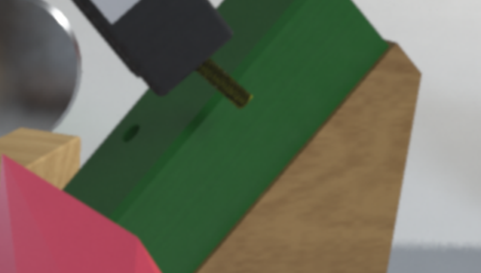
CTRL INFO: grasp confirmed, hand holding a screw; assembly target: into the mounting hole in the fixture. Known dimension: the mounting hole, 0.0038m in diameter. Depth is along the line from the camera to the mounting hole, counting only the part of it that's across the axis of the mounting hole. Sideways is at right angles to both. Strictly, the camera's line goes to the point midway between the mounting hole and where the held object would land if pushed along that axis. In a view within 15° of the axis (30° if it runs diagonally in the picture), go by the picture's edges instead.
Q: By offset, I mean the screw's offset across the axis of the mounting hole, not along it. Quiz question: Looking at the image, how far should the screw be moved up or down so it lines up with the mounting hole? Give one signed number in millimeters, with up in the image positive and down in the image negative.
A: -16 mm
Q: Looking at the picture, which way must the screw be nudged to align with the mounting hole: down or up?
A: Down
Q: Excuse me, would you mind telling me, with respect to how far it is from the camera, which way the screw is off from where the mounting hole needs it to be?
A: Too near the camera
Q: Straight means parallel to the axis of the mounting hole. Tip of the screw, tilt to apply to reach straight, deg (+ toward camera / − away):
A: -10°
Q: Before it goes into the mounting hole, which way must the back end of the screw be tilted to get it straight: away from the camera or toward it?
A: The back end must be tilted 10° toward the camera.
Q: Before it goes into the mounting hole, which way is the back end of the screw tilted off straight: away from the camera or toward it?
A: The back end is tilted 10° away from the camera.
